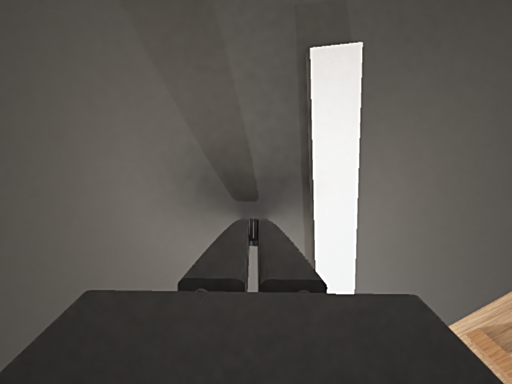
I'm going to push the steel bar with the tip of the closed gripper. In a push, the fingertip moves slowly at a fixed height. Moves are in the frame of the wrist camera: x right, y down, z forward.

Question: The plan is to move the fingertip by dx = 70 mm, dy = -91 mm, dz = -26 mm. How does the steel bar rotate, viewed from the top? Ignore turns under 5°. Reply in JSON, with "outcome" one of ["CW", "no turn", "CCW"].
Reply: {"outcome": "CW"}
